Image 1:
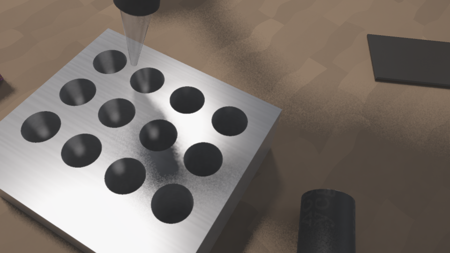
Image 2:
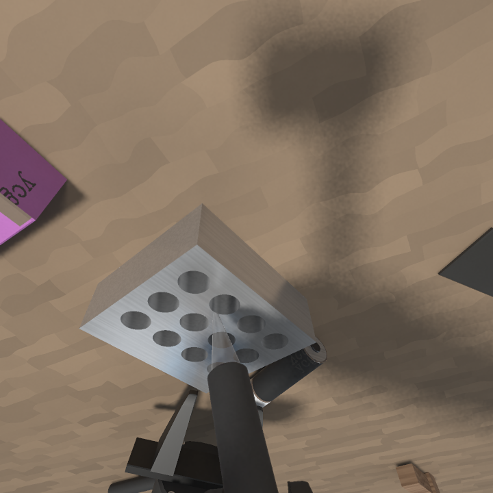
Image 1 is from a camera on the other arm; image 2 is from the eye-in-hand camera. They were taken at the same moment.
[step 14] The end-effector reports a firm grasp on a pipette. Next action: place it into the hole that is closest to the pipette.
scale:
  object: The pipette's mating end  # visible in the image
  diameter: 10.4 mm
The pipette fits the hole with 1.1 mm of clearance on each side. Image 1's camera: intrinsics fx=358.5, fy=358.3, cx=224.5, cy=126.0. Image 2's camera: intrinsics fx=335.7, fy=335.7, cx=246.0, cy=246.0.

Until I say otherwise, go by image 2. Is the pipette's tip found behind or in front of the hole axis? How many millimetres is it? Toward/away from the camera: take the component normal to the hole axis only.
2.4 mm in front
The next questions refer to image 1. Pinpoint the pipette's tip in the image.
[133, 64]
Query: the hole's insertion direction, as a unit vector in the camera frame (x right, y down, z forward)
[-0.05, 0.56, 0.83]
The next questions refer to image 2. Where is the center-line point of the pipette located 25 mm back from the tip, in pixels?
[227, 373]
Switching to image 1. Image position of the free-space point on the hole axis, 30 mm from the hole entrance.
[134, 12]
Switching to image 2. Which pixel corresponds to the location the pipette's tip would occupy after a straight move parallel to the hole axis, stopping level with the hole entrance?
[216, 300]
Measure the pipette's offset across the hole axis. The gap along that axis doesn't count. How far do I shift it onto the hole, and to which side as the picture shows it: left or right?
3.4 mm to the right
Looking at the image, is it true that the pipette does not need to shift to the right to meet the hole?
No
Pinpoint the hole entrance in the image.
[224, 304]
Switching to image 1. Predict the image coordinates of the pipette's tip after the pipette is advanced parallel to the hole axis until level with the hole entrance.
[136, 77]
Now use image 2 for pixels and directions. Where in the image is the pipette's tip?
[215, 314]
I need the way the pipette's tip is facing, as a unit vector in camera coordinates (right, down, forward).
[-0.22, -0.63, 0.75]
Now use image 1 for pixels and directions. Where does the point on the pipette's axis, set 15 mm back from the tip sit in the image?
[135, 29]
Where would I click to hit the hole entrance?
[147, 80]
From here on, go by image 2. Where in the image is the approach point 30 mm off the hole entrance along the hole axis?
[223, 373]
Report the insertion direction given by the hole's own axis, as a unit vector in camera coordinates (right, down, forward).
[-0.03, -0.64, 0.77]
